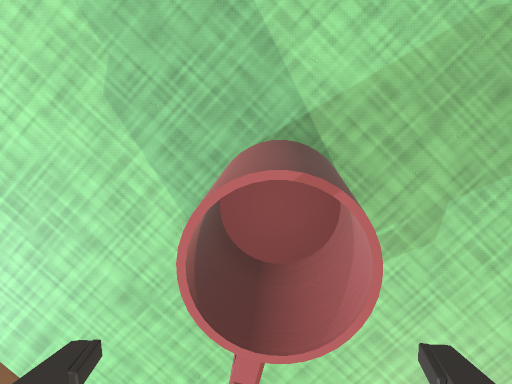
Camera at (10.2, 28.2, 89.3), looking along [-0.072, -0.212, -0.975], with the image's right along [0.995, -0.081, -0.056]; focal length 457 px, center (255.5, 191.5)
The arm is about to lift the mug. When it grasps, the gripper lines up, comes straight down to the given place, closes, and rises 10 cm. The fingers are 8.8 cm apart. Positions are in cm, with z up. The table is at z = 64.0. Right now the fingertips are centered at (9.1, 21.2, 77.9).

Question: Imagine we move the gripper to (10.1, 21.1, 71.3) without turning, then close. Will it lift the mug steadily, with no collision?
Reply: Yes

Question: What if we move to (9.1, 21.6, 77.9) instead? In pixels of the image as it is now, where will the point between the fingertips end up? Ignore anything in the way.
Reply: (255, 339)

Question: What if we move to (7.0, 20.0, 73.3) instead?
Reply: (213, 313)

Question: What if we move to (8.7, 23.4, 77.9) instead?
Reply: (237, 278)

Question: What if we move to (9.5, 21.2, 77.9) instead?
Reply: (271, 348)

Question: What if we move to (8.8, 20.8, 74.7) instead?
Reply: (256, 311)

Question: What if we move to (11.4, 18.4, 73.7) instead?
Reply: (330, 352)
